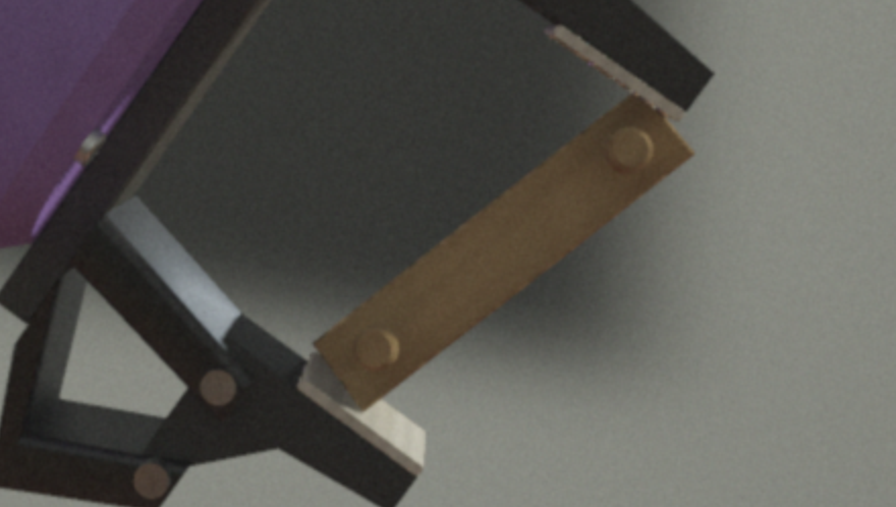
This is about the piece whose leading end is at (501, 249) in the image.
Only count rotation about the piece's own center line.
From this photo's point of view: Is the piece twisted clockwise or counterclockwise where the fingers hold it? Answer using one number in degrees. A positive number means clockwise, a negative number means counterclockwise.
16
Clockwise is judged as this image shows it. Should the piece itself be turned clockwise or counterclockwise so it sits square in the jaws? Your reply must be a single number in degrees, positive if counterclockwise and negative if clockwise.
16
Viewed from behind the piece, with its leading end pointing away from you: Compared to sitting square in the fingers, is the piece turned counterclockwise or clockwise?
Counterclockwise
